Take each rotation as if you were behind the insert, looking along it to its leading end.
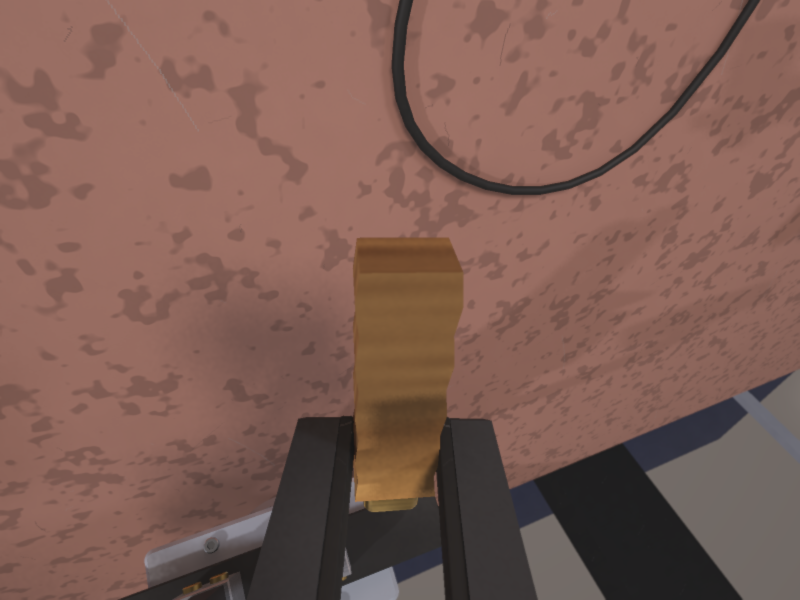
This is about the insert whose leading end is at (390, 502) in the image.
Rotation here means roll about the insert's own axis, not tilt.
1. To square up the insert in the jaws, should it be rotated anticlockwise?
no
